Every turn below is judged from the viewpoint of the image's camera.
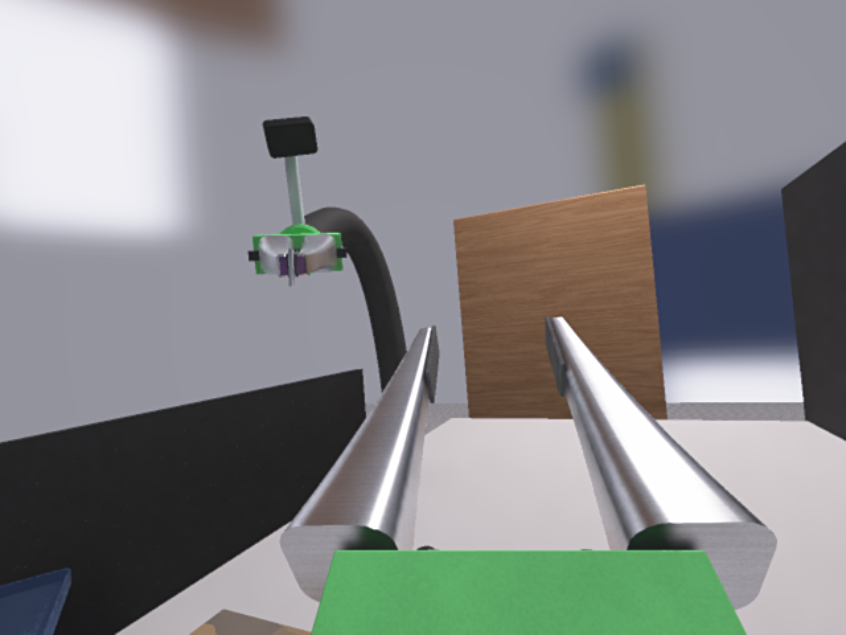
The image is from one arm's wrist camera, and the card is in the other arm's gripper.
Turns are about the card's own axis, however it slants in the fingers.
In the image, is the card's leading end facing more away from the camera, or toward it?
Toward
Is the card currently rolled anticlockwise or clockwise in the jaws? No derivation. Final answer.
Clockwise
